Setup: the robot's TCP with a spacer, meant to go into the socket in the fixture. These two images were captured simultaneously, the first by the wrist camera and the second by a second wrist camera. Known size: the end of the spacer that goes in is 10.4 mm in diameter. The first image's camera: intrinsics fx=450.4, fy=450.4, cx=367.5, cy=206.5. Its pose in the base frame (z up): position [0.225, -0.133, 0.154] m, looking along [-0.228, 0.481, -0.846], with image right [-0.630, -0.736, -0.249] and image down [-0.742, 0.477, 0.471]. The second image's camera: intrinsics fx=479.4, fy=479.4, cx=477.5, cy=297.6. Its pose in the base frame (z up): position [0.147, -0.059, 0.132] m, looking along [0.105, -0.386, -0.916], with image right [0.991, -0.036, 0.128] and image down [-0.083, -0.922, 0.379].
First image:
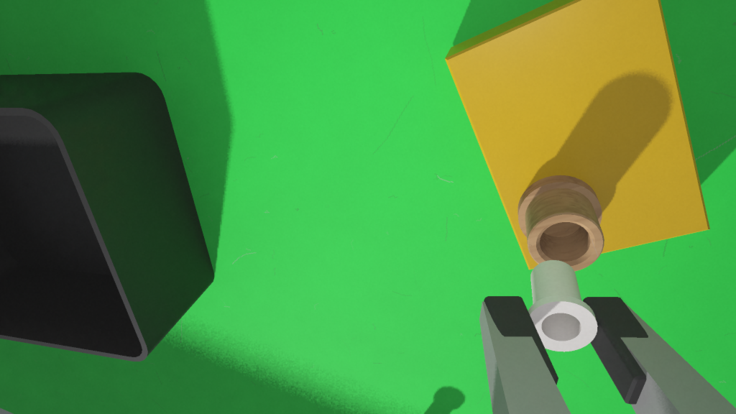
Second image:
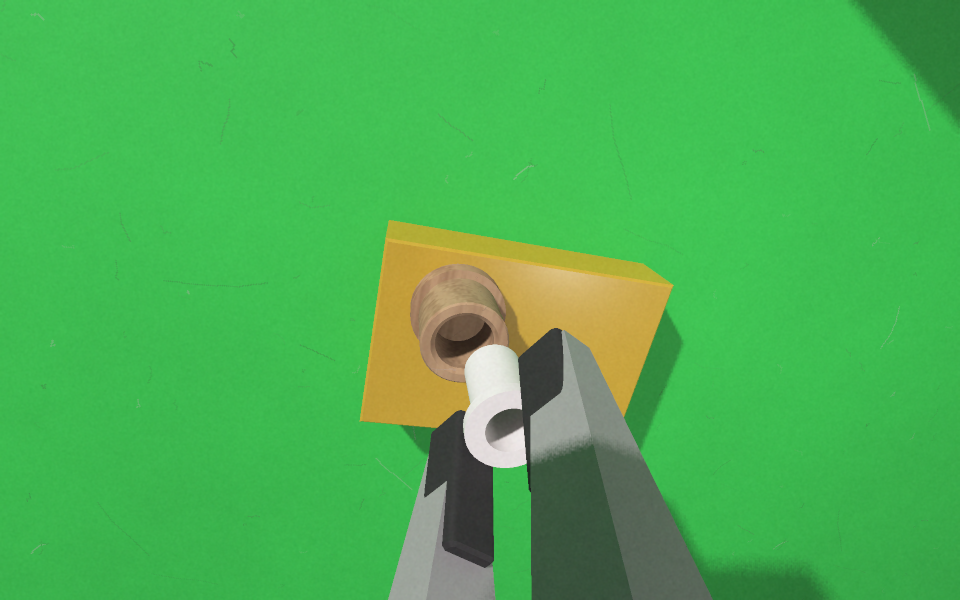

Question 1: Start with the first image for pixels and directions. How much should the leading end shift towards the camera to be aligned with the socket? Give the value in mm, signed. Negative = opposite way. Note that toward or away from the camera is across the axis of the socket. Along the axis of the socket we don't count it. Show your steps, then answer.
The first image: leading end at (552, 277), socket at (565, 244)
The second image: leading end at (492, 369), socket at (465, 344)
Let g be the gap along the axis, d the offset away from the first image's camera, and s the offset to the right in the first image
s ≈ -4.4 mm
In the first image it looks 7.5 mm out along the axis: 0.55 g + 0.84 d + 0.02 s = 7.5
In the second image it looks 5.6 mm out along the axis: 0.48 g - 0.43 d + 0.77 s = 5.6
Solving: g = 16.9 mm, d = -2.0 mm
=> -2.0
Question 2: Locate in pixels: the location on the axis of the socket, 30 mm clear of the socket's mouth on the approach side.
(581, 317)
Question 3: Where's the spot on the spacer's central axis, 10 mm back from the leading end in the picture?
(557, 304)
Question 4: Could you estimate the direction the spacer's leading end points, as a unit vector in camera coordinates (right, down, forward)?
[0.25, -0.47, 0.85]
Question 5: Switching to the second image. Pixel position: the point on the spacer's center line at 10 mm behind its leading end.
(502, 401)
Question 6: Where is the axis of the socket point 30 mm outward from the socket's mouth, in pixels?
(484, 432)
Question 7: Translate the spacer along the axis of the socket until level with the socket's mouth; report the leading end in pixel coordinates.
(480, 329)
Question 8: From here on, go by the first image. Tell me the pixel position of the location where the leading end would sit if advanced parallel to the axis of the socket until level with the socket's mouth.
(546, 240)
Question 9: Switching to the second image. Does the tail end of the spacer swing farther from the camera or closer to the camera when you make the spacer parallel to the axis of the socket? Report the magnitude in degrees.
0 deg
